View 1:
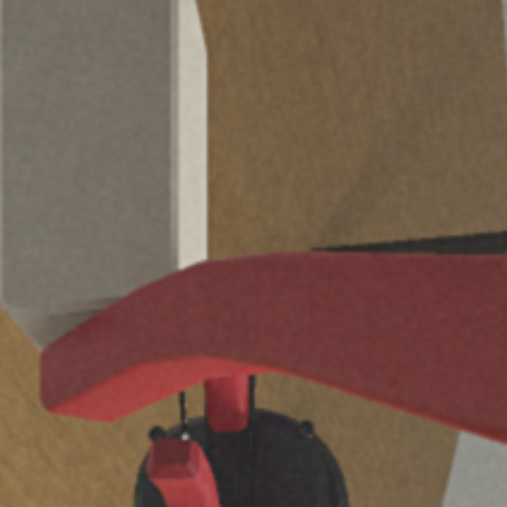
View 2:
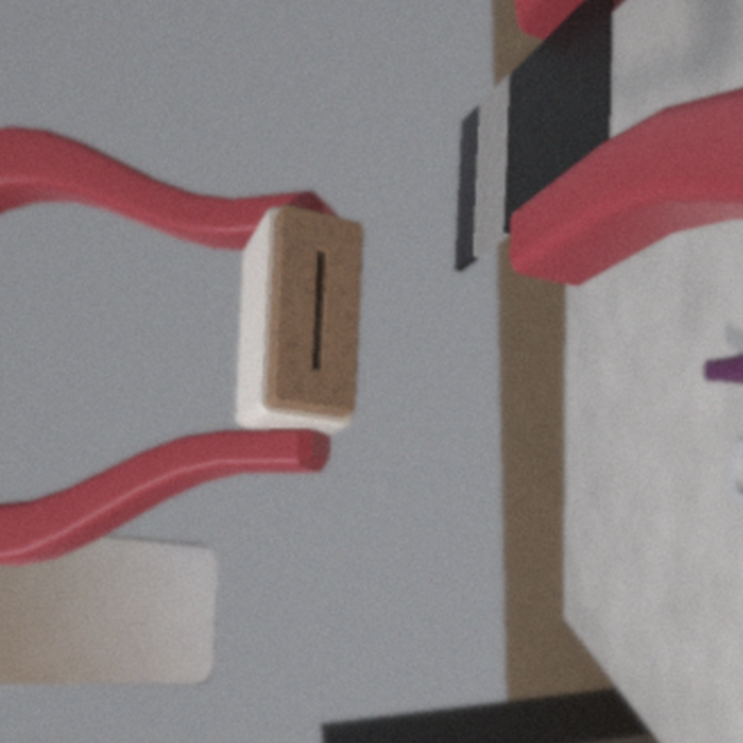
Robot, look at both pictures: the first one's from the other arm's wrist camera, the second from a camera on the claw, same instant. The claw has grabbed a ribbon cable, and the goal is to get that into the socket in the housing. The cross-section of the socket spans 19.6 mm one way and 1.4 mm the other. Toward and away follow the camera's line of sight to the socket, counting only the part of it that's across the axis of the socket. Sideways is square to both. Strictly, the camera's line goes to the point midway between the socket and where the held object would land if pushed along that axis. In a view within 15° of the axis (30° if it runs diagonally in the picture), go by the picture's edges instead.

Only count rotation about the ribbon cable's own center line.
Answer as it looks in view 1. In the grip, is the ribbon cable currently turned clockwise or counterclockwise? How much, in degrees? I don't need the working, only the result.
counterclockwise, 6 degrees
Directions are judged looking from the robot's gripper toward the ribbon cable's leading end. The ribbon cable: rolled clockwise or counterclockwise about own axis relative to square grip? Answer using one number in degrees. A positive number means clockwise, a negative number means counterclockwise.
+6
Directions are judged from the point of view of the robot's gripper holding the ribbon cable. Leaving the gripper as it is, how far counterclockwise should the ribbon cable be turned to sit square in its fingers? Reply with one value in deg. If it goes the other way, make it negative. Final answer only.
+6
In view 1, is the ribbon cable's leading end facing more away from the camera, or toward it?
toward
